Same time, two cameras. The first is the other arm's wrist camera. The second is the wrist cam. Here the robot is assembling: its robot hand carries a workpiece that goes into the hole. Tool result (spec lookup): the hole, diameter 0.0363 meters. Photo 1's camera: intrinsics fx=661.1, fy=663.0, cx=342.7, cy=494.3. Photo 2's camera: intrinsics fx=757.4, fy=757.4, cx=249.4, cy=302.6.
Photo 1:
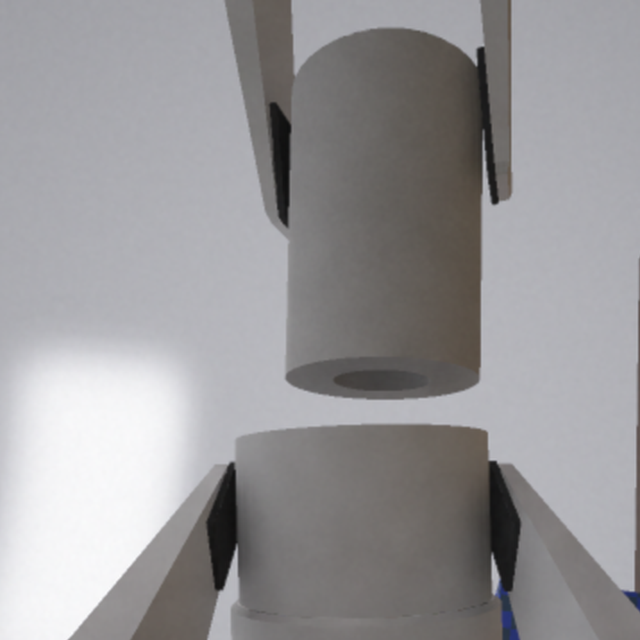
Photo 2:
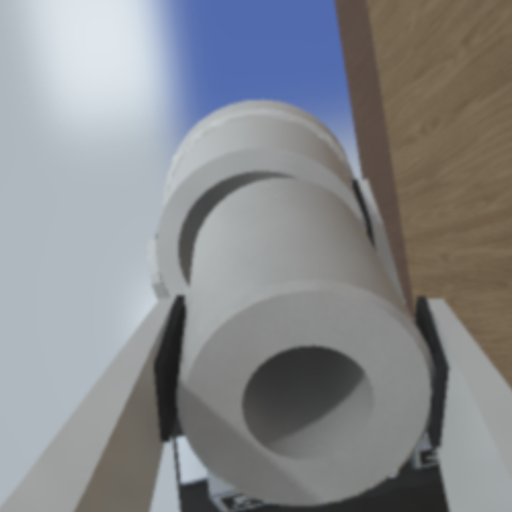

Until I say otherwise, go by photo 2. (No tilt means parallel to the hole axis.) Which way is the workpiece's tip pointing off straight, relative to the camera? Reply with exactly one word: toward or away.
away
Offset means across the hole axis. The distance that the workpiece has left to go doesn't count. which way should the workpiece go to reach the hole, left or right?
left
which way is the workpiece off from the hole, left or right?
right
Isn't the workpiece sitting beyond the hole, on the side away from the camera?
No
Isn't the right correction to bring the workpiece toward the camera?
No
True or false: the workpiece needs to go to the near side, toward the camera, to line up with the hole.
False
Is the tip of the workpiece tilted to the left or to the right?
The tip is tilted to the left.
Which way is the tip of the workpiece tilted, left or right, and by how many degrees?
Left, 2 degrees
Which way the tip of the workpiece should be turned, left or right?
It should be turned to the right.
